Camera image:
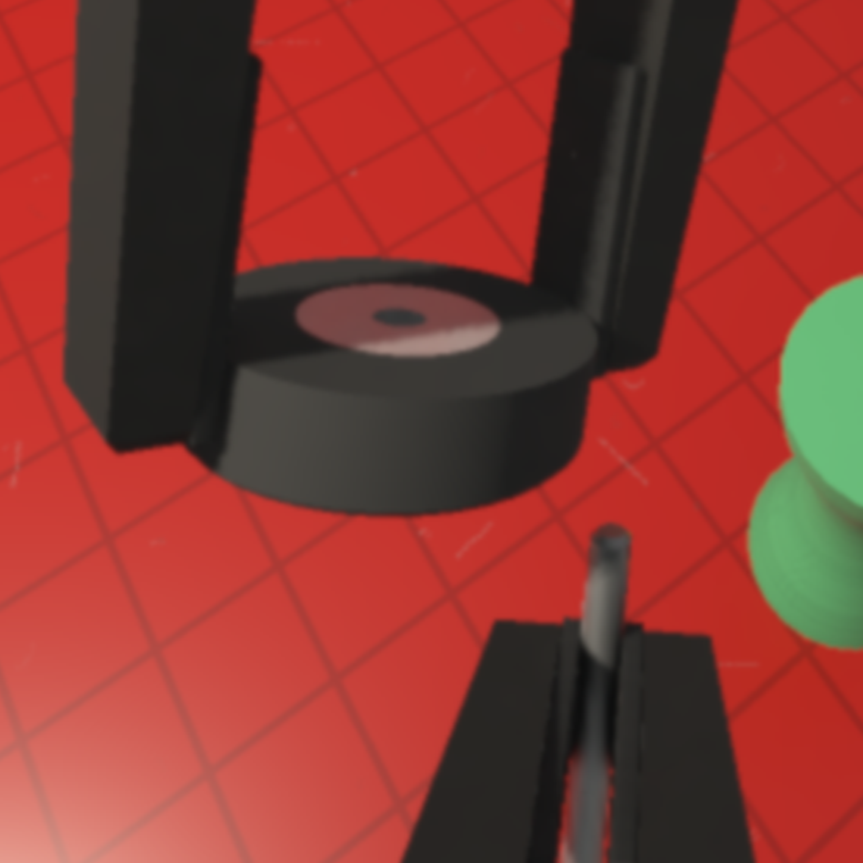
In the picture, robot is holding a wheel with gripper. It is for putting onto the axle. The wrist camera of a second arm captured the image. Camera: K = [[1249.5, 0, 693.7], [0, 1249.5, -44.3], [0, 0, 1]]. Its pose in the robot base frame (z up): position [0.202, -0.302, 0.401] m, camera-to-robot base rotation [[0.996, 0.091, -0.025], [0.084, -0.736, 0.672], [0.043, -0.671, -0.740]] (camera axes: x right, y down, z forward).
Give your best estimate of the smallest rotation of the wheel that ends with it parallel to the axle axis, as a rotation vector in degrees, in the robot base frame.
[2, -2, 2]
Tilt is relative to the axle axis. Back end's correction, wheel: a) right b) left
b
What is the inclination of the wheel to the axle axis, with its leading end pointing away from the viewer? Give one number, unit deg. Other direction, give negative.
-1
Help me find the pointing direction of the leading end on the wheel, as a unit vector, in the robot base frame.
[-0.05, -0.72, -0.69]
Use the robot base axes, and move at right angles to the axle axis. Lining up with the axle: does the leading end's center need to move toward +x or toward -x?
+x
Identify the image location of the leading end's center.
x=385, y=422
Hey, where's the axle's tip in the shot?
x=611, y=530
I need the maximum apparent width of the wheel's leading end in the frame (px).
410 px
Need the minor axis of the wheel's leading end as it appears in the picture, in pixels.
173 px
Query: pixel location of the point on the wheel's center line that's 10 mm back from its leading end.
x=399, y=319
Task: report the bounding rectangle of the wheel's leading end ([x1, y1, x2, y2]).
[172, 348, 582, 521]
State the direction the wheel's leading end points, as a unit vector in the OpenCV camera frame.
[-0.14, 0.99, 0.03]
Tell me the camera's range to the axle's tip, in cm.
13.4 cm
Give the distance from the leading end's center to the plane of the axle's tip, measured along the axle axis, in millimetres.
9 mm
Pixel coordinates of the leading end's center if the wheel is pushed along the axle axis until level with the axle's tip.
x=378, y=518
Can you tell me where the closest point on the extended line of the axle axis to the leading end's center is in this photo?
x=620, y=435
